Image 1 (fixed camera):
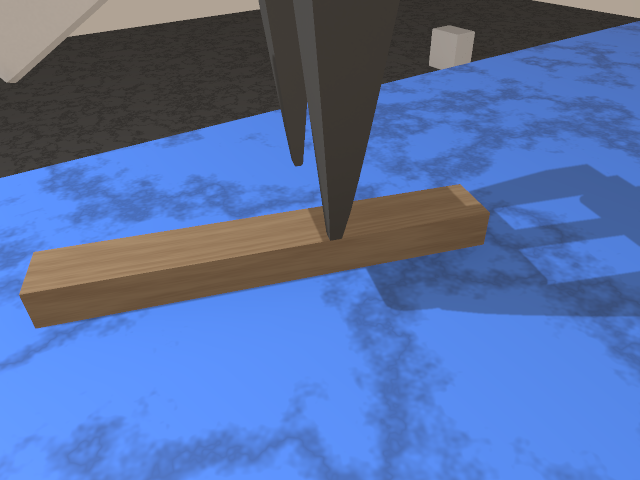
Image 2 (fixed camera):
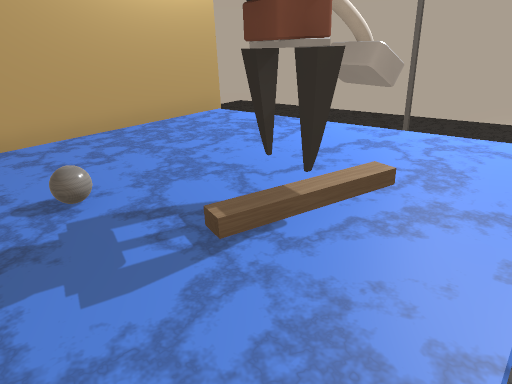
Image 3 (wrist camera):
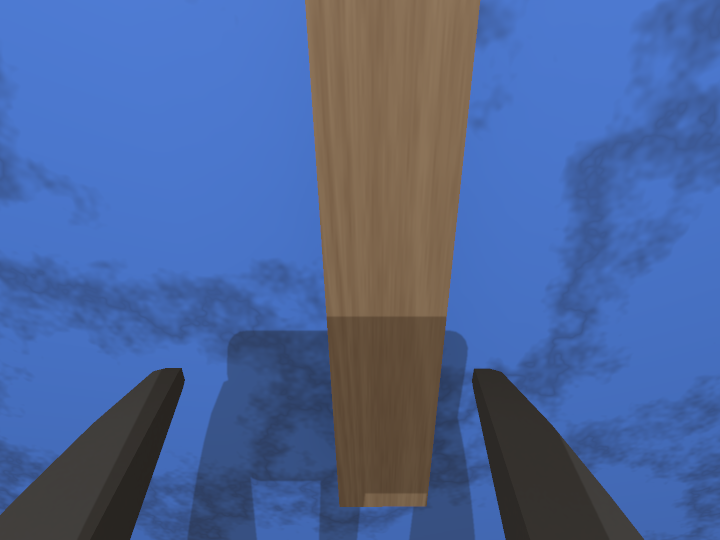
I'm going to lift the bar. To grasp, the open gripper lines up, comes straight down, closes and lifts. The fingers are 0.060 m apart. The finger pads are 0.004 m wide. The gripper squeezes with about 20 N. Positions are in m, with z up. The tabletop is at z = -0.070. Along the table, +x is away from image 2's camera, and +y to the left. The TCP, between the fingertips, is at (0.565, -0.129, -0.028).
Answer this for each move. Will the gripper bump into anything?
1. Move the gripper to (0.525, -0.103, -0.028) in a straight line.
No.
